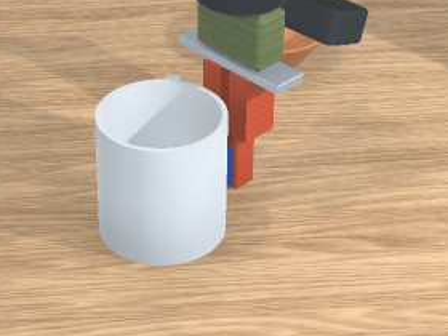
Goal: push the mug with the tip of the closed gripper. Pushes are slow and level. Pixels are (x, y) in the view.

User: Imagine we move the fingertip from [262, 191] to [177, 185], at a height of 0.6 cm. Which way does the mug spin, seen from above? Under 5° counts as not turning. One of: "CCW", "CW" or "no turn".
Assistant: CCW
